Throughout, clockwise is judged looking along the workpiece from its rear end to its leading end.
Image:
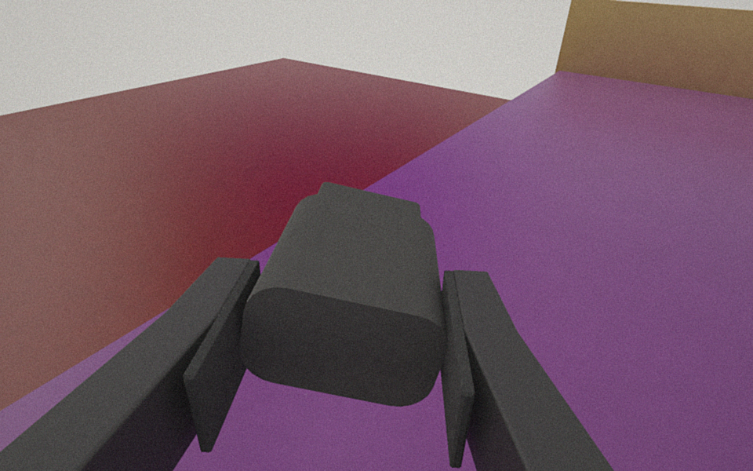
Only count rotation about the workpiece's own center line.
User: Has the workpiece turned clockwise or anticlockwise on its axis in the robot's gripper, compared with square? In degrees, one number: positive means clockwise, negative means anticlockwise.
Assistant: +11
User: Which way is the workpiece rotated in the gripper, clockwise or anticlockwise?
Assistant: clockwise
